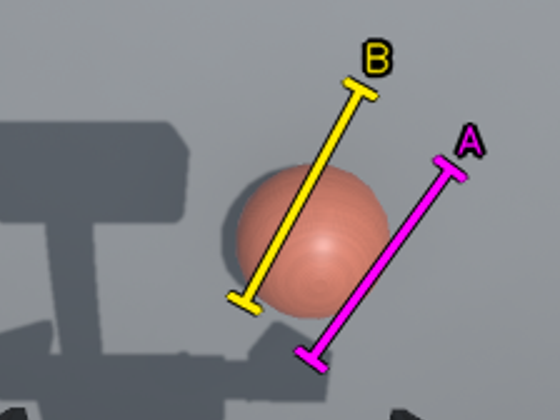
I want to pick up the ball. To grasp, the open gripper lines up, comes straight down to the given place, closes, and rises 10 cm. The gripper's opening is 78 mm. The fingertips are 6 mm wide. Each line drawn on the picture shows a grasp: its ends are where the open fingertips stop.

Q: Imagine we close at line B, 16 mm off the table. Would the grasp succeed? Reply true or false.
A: true
